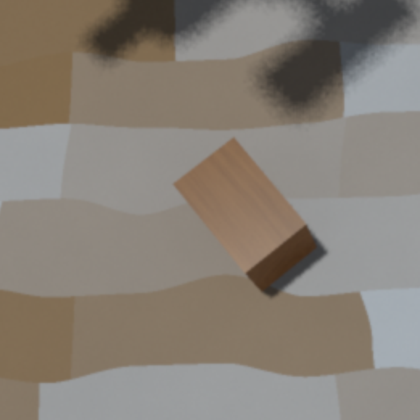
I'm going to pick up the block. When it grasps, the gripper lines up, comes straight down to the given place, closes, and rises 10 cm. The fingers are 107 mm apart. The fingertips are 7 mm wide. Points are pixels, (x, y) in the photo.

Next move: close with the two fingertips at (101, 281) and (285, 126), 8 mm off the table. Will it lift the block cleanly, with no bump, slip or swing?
No
